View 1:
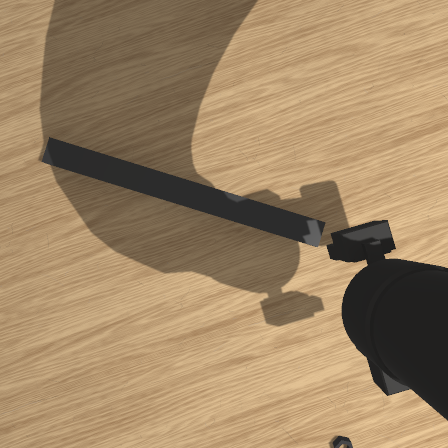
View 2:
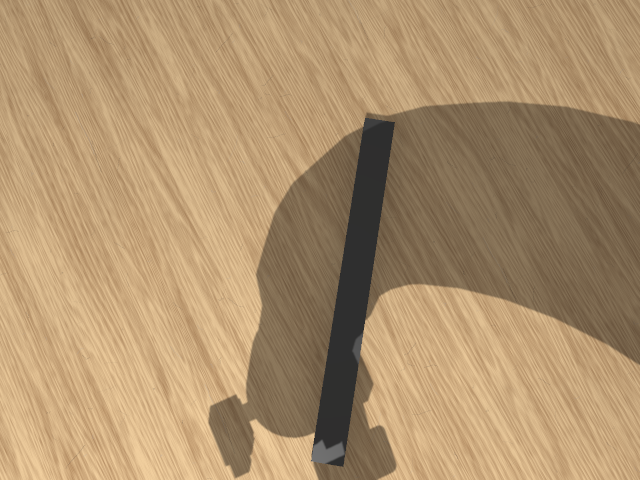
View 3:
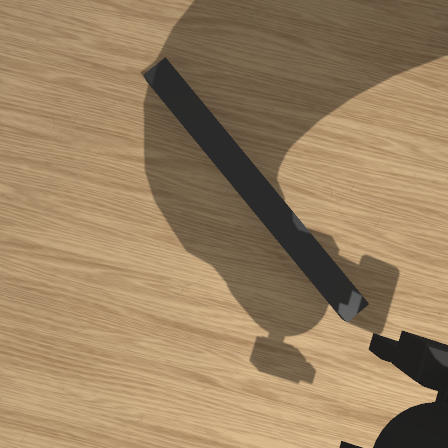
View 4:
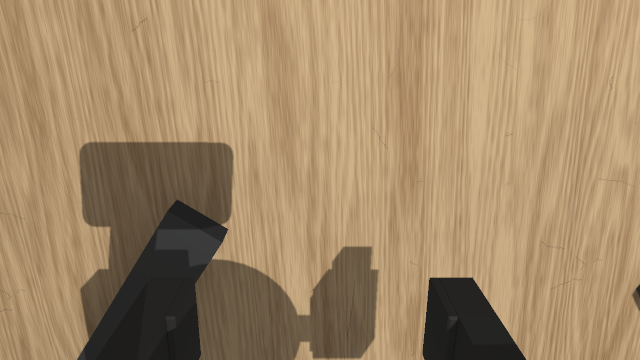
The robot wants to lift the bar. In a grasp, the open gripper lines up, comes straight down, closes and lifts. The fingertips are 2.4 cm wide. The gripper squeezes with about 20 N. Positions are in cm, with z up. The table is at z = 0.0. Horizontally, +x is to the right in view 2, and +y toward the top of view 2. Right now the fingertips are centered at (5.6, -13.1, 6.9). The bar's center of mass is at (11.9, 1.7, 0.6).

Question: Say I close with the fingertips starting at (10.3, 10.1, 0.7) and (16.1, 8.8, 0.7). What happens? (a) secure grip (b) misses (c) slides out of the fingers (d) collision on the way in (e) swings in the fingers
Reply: a
